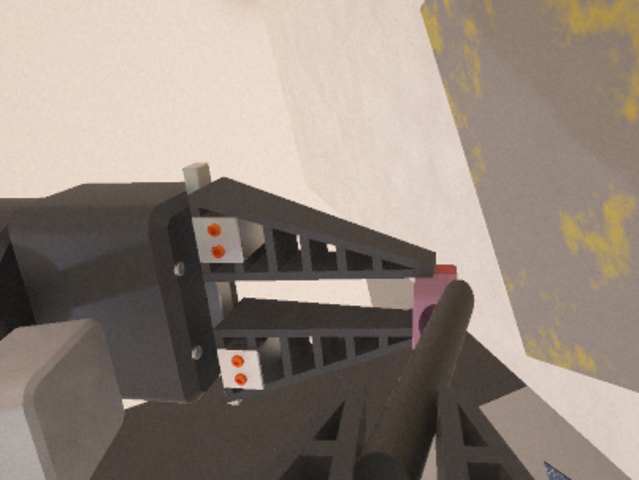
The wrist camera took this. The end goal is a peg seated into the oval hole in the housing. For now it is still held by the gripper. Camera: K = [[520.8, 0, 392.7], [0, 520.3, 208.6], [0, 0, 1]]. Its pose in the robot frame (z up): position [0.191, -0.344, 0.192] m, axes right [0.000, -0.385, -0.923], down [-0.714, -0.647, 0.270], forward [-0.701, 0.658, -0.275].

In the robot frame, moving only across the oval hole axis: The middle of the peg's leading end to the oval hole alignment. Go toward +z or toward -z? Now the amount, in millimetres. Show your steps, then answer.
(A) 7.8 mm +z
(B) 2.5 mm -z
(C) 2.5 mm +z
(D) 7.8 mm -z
Move to the right ≈ -7.6 mm, along [0.11, -0.40, -0.91]
Move further from the camera ≈ 10.3 mm, along [-0.89, -0.44, 0.09]
z: -7.6 × -0.91 + 10.3 × 0.09 = 7.8 mm
Final answer: A
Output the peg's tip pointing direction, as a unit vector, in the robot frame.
[-0.55, 0.64, -0.54]
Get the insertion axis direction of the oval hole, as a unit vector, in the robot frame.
[-0.44, 0.80, -0.41]
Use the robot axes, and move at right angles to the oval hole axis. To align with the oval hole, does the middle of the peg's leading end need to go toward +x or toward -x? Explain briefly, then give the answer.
Move to the right ≈ -7.6 mm, along [0.11, -0.40, -0.91]
Move further from the camera ≈ 10.3 mm, along [-0.89, -0.44, 0.09]
x: -7.6 × 0.11 + 10.3 × -0.89 = -10.0 mm
Final answer: -x
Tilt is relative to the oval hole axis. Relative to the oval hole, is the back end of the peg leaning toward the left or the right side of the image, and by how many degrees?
Toward the left side, 10 degrees
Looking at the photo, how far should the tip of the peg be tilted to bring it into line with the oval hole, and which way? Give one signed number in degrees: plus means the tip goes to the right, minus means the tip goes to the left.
-10°
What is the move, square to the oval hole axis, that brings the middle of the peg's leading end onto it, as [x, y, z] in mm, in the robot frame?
[-10.0, -1.5, 7.8]
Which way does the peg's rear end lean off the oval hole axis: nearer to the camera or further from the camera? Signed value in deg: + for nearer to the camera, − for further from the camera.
+9
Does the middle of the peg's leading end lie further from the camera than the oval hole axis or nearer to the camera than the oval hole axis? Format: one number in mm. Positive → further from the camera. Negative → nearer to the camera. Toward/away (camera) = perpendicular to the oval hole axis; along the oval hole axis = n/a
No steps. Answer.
-10.3
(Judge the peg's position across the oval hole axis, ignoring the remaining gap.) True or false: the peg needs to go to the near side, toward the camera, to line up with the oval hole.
False
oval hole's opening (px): [435, 325]
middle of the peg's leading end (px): [458, 301]
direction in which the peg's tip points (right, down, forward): [0.25, -0.17, 0.95]
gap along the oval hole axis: 3.8 mm
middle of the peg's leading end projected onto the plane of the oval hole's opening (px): [457, 295]
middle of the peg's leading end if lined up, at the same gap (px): [435, 331]
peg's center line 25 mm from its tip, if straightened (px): [463, 346]
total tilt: 14 degrees
